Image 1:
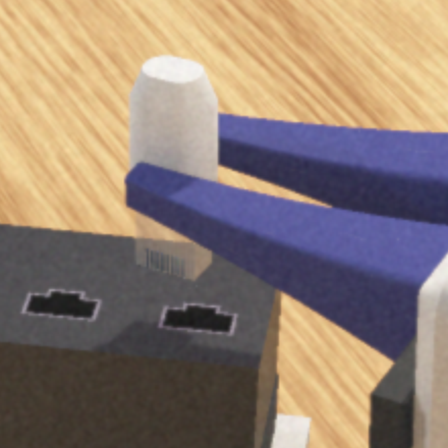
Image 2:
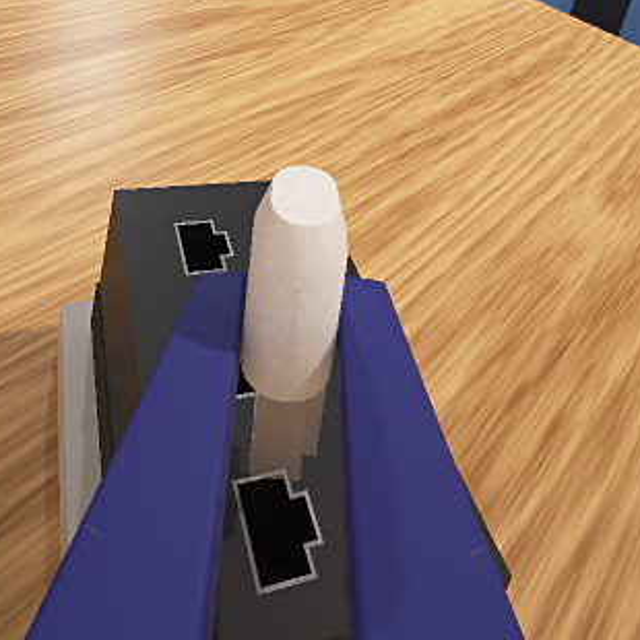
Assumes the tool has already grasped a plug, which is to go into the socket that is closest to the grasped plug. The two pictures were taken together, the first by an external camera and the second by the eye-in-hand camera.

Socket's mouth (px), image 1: (198,320)
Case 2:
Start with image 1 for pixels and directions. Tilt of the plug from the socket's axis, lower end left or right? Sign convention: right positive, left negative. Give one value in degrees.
+3
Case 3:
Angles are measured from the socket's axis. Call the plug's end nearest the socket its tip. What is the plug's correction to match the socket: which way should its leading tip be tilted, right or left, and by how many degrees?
Left, 3 degrees
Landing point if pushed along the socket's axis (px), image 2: (261,488)
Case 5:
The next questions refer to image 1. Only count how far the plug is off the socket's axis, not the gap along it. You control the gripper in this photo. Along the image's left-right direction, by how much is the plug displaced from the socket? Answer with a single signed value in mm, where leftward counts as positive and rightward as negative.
+5 mm
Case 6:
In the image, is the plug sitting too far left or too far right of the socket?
Left
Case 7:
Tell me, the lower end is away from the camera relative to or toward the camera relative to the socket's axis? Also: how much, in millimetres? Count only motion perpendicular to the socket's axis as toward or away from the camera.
0 mm
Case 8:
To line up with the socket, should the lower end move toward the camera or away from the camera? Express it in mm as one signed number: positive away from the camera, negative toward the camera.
0
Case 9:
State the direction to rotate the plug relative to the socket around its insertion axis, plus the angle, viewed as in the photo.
counterclockwise, 21°
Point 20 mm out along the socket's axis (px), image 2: (303,418)
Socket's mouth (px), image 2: (272,527)
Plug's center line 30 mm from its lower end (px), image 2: (297,254)
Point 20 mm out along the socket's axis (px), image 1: (204,218)
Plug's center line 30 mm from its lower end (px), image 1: (173,114)
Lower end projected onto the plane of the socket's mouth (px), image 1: (171,318)
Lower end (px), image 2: (275,433)
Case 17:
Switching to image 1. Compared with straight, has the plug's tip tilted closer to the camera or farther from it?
Farther from the camera.
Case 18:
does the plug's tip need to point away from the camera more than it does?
no
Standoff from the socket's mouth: 11 mm
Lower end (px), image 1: (174,264)
